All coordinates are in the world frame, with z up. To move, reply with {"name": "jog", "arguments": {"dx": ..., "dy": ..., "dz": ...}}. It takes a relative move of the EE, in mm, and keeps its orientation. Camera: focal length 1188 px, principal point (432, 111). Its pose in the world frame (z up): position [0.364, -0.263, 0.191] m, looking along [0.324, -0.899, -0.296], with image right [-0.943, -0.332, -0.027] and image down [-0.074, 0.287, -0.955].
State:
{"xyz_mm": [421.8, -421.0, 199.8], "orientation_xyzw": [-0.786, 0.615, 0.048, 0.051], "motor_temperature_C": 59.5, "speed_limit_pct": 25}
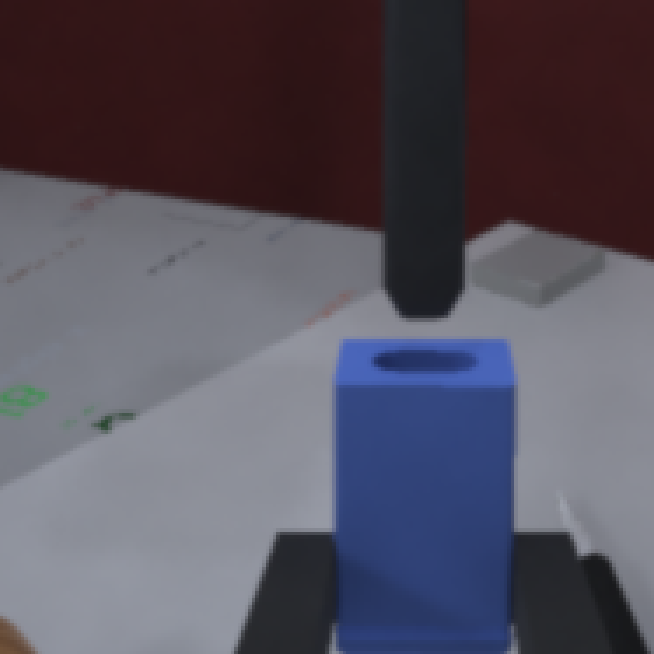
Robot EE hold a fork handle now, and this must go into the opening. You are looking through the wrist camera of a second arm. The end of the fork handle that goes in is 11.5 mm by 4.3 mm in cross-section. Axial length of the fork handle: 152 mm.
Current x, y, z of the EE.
[421.8, -421.0, 199.8]

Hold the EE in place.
{"name": "jog", "arguments": {"dx": 0.0, "dy": 0.0, "dz": 0.0}}

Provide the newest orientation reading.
[-0.786, 0.615, 0.048, 0.051]
